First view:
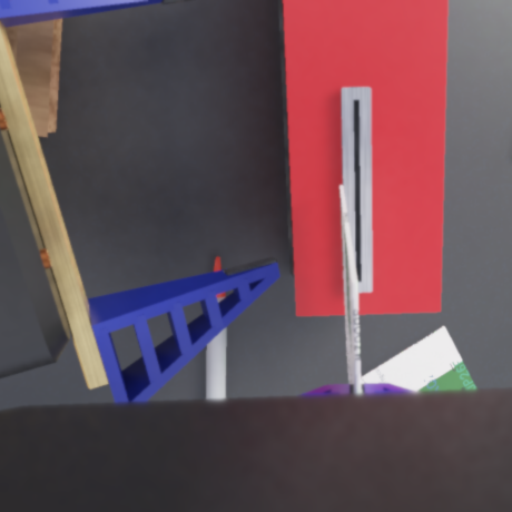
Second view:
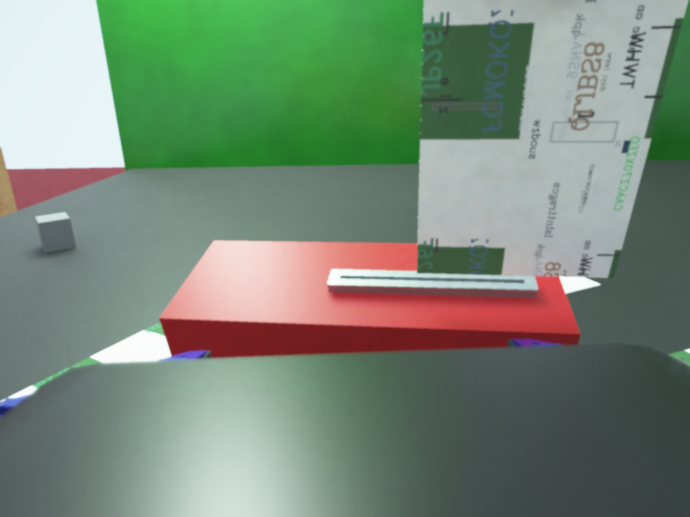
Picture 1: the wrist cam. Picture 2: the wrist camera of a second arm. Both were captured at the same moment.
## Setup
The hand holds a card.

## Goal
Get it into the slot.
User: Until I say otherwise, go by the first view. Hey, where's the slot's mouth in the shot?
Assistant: (357, 194)
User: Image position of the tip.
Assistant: (344, 274)
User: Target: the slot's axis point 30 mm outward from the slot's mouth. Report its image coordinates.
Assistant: (364, 216)
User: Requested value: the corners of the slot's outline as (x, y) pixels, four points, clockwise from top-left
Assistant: (353, 101), (359, 101), (361, 280), (355, 280)
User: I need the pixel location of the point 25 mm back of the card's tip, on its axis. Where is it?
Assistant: (347, 303)
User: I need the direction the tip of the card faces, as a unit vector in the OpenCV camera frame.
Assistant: [-0.03, -0.30, 0.95]
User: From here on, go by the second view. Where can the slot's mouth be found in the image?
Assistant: (429, 279)
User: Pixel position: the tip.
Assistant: (512, 275)
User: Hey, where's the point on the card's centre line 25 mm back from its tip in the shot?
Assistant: (524, 194)
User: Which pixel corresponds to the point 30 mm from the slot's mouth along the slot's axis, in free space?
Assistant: (432, 187)
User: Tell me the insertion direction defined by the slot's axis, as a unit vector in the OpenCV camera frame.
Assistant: [0.06, 0.85, 0.52]
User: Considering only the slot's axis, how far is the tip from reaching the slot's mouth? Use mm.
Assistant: 5.0 mm
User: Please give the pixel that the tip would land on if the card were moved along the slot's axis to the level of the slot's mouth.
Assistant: (511, 289)
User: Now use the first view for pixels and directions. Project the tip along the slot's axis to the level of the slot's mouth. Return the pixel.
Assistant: (344, 269)
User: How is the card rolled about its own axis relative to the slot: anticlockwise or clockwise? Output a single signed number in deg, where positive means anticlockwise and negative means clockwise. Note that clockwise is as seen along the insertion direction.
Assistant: 1
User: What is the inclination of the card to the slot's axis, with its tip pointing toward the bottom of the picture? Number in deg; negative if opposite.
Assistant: -1
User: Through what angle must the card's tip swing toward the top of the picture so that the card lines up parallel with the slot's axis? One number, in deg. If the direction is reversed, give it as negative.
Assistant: -1
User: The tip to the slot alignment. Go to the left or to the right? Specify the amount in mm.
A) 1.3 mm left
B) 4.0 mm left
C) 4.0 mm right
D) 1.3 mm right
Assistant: C
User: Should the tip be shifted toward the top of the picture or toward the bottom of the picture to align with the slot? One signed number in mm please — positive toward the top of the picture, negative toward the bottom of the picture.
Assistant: 23.2
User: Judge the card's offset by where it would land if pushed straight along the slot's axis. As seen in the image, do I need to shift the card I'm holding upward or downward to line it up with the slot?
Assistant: upward
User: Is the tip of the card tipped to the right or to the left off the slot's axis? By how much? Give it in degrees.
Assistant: 1° right
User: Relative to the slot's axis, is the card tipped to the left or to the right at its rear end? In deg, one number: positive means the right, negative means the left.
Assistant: -1
